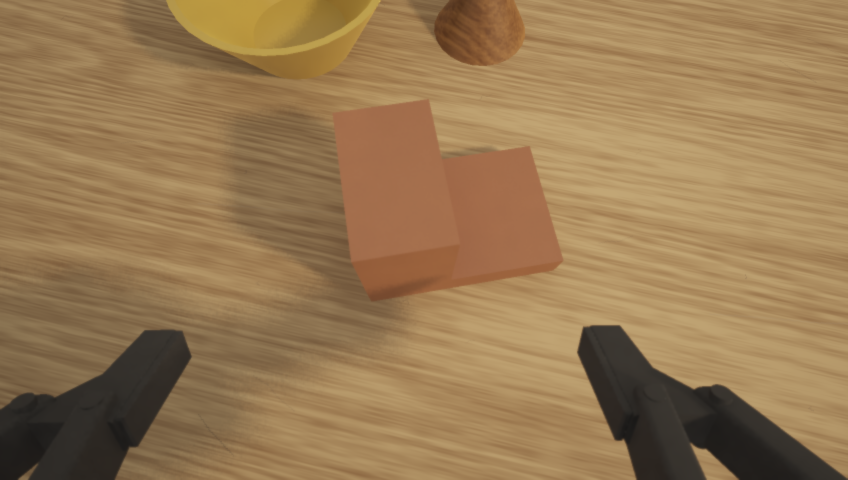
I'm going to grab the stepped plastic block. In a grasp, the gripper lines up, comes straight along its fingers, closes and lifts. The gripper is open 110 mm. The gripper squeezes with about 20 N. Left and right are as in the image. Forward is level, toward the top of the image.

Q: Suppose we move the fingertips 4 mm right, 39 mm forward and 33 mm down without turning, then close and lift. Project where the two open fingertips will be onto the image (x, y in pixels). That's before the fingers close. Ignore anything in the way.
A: [259, 248] and [547, 246]

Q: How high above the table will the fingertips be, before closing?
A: 29 mm

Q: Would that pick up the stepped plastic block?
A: Yes
